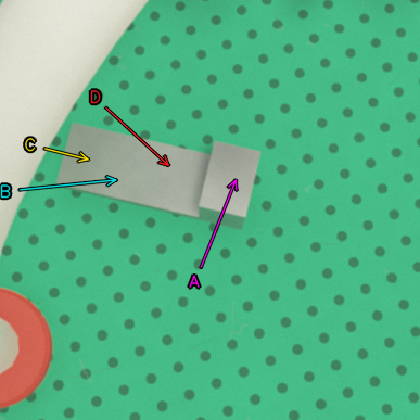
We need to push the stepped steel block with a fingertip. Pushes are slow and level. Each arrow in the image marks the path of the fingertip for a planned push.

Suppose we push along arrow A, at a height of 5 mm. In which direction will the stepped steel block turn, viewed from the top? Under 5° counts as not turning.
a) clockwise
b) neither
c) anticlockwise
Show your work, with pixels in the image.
The push goes from (200, 267) to (235, 180).
In the image, it goes mostly up.
The center of mass is at (189, 180).
The push's line passes right of the center of mass.
Pushing up, right of the center of mass, turns it counterclockwise.
Answer: c
